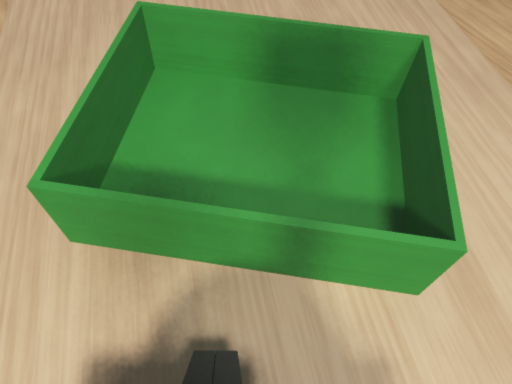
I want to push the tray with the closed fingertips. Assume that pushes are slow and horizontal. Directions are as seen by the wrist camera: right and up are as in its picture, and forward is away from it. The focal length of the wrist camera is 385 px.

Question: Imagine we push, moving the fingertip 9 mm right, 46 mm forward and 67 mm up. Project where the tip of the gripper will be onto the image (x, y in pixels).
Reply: (242, 196)

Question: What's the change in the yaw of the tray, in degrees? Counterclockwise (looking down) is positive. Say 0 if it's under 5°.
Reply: 0

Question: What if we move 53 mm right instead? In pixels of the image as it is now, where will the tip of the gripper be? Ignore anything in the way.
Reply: (347, 363)
